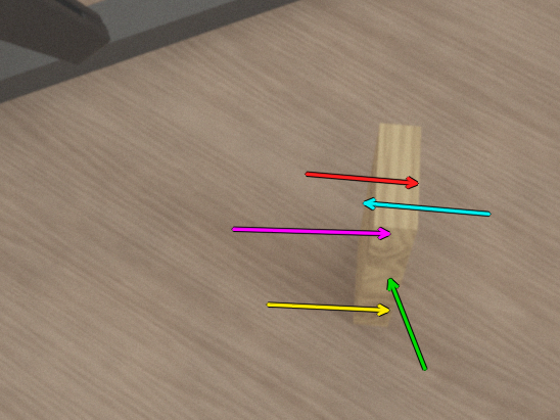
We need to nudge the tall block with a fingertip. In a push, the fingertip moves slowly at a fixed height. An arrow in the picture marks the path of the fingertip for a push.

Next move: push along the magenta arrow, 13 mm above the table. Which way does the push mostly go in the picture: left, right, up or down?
right

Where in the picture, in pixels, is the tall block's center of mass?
(384, 234)

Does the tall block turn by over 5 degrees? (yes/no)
yes
